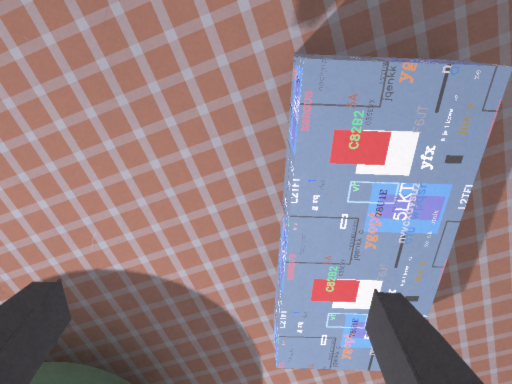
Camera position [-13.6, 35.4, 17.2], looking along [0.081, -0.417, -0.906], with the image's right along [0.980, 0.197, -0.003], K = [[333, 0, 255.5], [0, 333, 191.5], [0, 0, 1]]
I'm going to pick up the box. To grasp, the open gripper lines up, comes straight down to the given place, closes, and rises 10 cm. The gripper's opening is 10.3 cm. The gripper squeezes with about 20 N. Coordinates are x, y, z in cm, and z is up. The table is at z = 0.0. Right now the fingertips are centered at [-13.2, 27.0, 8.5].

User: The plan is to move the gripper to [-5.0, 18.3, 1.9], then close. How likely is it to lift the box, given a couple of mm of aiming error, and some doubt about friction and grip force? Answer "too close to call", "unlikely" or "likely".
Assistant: likely

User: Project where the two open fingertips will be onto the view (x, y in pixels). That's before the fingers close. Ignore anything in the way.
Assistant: [255, 347] and [413, 352]

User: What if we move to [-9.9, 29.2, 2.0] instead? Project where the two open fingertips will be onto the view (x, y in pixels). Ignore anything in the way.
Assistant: [201, 181] and [408, 188]

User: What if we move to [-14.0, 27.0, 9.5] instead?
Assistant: [25, 317] and [355, 327]
